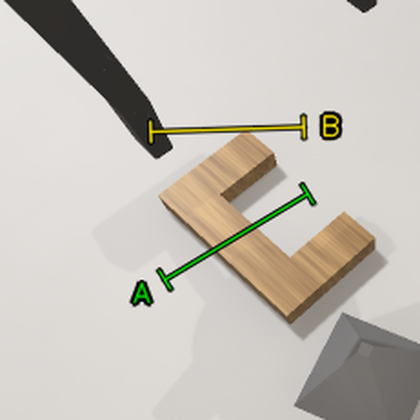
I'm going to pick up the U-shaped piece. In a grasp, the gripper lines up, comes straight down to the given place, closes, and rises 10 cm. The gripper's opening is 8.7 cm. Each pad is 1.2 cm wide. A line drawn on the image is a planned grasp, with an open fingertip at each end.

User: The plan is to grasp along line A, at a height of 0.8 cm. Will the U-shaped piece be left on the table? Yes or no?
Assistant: No
